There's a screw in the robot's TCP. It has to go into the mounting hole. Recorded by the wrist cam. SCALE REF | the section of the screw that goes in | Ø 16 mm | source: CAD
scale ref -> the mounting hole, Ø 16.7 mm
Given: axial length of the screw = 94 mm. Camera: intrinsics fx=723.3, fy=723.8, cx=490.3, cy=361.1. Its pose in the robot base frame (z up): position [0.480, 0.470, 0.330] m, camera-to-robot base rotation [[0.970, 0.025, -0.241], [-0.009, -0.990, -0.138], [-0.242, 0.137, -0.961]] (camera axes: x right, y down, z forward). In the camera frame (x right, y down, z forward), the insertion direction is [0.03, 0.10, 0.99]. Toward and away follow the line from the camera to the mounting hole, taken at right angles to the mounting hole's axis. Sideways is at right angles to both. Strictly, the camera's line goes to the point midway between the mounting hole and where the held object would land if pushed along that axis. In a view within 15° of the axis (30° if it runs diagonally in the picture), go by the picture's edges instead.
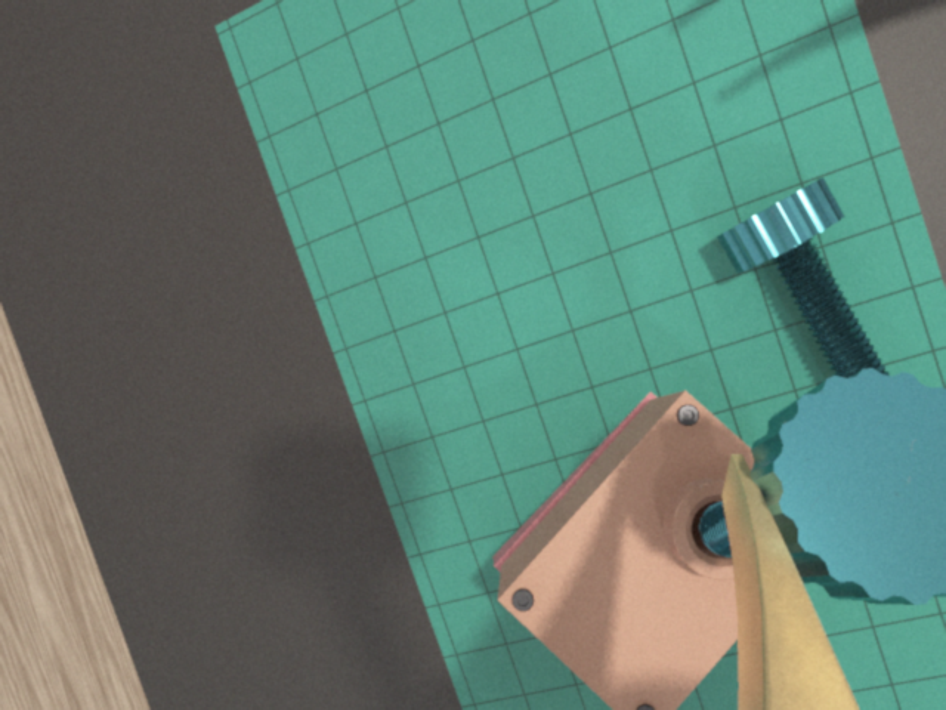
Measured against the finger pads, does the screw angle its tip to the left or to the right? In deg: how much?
left, 0.5°
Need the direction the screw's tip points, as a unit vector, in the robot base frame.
[-0.20, -0.44, -0.88]
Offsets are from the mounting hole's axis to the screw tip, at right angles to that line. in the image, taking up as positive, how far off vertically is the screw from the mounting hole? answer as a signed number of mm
+0.8 mm
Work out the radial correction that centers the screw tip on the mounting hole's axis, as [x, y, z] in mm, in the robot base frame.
[-0.2, -0.8, 0.2]
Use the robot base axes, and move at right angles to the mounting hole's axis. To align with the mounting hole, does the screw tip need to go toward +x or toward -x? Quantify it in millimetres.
-x, 0.2 mm
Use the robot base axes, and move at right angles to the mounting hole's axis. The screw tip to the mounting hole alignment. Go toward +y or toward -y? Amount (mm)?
-y, 0.8 mm
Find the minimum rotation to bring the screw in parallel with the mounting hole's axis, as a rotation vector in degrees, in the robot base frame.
[12, -1, -2]
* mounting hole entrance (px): (721,530)
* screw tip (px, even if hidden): (726,529)
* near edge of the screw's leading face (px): (702,518)
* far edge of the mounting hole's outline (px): (748,543)
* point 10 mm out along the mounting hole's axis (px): (731,535)
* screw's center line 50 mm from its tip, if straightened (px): (792,560)
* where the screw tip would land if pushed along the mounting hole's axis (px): (722,527)
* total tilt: 12.3°
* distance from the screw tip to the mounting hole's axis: 0.8 mm
